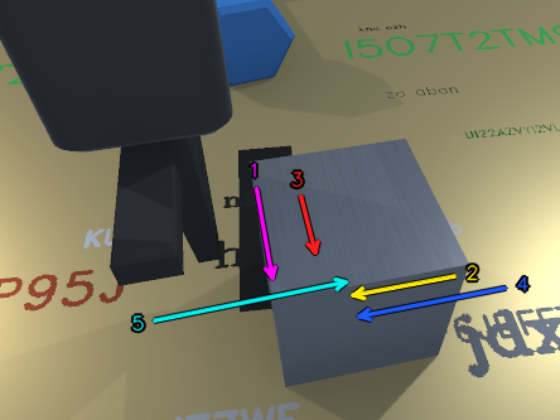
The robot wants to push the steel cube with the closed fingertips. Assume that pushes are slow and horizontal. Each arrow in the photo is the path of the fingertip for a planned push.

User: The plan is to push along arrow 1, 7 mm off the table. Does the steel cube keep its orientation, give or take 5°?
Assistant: No.
